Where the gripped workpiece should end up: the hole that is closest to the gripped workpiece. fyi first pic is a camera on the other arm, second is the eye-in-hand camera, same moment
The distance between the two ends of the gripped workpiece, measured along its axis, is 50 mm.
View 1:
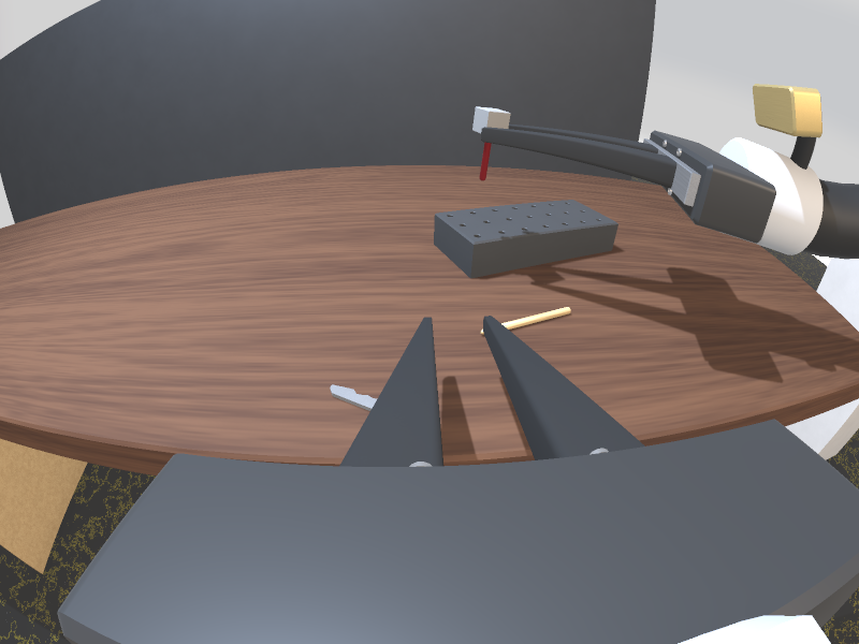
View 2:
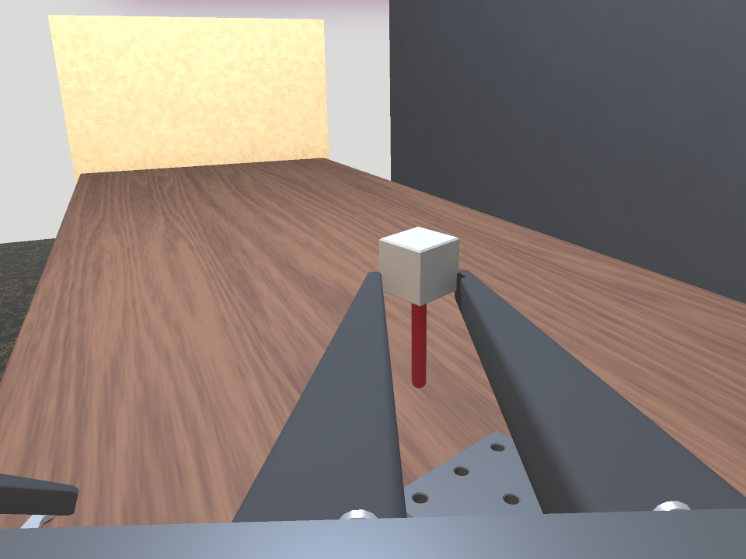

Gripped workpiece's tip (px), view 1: [482, 180]
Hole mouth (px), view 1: [477, 235]
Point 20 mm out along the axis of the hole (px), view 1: [479, 210]
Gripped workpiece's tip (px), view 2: [418, 387]
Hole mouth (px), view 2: [420, 497]
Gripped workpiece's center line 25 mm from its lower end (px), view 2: [419, 316]
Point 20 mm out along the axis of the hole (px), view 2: [420, 446]
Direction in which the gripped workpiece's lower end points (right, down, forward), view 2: [0.03, 0.93, 0.38]
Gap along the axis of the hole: 42.0 mm
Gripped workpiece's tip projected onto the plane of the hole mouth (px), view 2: [418, 498]
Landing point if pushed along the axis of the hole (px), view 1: [477, 236]

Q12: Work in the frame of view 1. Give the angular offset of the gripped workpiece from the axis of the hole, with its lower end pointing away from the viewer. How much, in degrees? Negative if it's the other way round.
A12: 1

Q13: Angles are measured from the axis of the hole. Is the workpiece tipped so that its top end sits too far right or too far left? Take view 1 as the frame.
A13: right

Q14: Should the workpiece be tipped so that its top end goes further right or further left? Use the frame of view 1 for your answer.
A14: left

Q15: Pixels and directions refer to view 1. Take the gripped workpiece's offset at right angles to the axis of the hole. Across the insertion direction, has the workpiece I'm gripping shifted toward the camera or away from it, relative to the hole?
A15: It has shifted toward the camera.

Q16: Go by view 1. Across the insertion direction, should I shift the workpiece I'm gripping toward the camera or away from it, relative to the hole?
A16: I should shift it away from the camera.
